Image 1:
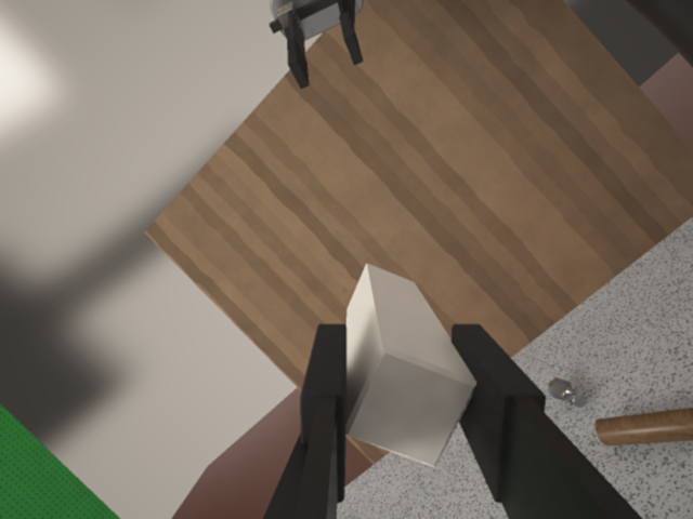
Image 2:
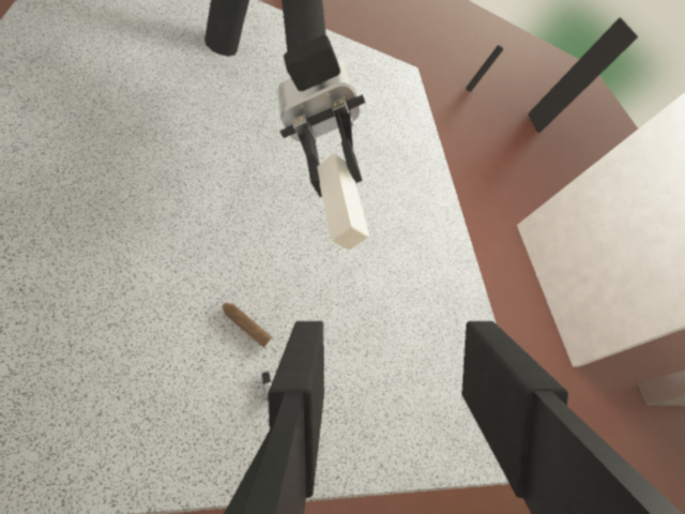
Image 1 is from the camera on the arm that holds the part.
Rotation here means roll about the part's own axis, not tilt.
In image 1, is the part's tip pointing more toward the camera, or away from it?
away
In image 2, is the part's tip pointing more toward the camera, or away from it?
toward
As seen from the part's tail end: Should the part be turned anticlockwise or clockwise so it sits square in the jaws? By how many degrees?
anticlockwise, 22°
